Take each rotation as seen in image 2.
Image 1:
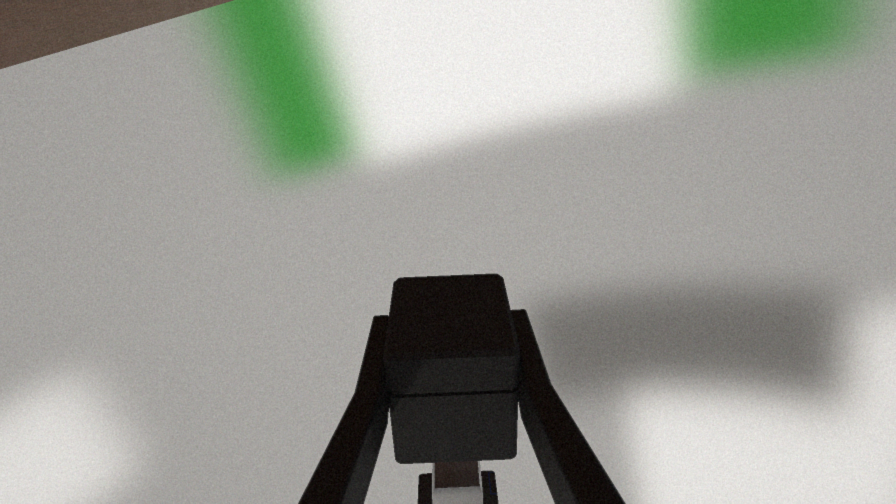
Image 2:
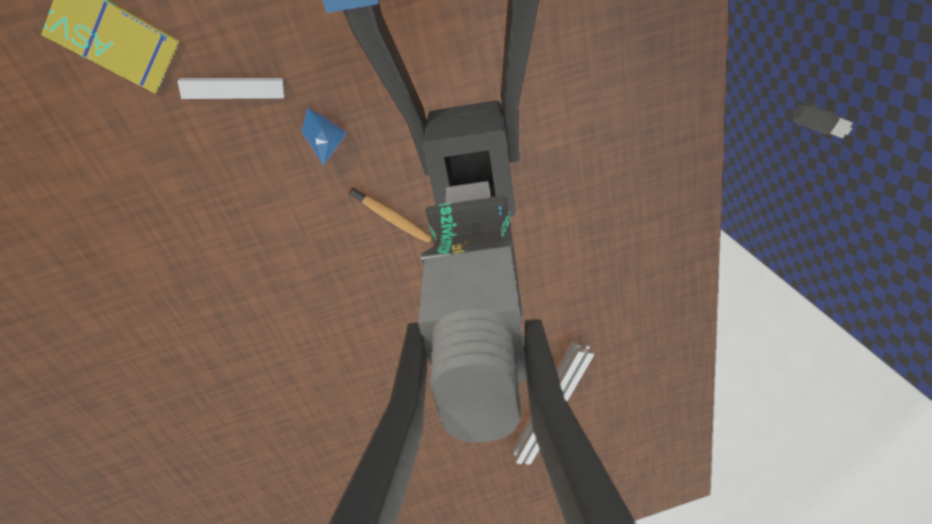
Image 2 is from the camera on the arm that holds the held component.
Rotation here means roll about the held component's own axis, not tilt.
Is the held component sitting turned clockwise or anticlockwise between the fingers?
Anticlockwise

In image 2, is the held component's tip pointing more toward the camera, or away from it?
Away

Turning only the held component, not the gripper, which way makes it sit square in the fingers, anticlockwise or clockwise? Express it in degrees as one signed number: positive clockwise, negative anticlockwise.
7
